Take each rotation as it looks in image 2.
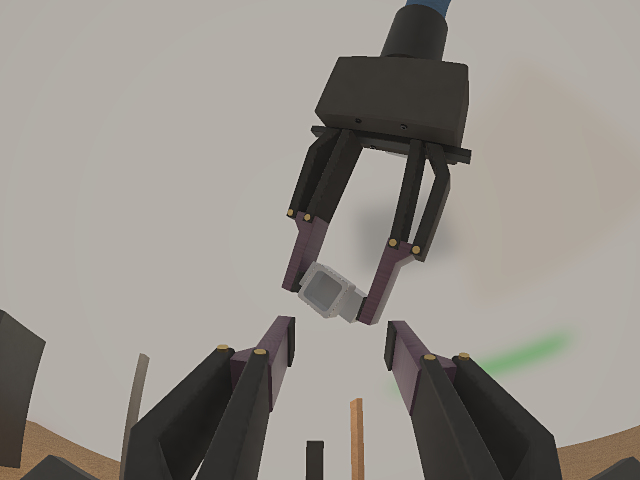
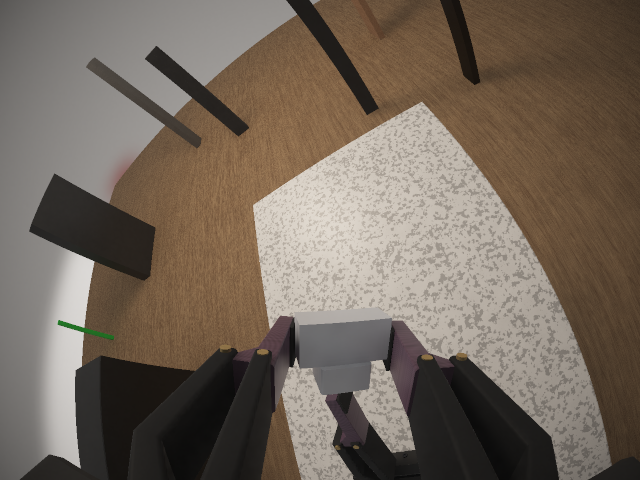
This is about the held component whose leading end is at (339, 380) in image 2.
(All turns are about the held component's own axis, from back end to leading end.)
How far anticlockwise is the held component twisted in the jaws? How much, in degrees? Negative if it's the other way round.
14.4
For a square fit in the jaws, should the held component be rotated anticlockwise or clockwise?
Clockwise
